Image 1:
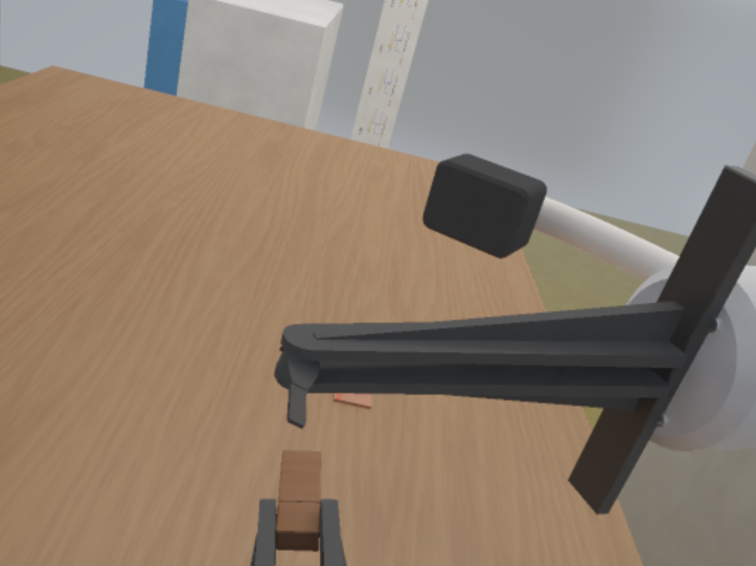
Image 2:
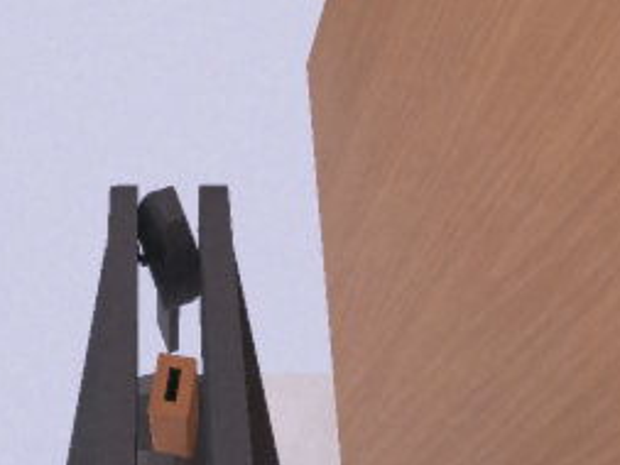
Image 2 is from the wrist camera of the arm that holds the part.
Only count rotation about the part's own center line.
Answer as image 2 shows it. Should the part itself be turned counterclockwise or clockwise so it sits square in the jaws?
Clockwise
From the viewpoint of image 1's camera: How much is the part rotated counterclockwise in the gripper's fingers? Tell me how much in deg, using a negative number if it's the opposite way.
-18.5
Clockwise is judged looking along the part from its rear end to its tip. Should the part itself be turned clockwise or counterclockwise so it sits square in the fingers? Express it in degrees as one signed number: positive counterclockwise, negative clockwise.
-18.5
